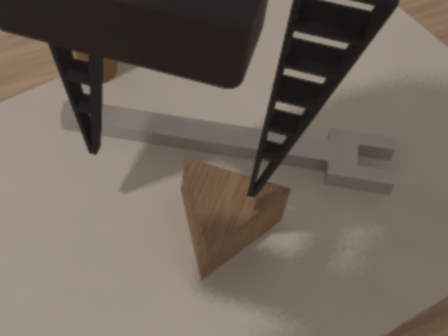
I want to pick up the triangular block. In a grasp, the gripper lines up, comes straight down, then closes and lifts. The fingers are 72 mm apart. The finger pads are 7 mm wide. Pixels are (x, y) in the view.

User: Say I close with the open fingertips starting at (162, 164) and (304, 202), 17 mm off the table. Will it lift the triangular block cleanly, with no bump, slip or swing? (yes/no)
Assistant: yes
